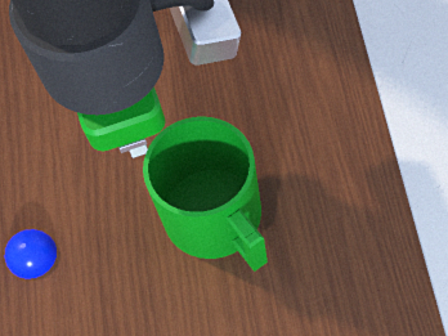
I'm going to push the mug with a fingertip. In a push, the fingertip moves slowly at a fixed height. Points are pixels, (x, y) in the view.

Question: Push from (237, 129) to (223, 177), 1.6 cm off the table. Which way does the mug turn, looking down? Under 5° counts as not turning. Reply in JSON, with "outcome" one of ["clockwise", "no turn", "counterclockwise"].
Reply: {"outcome": "no turn"}
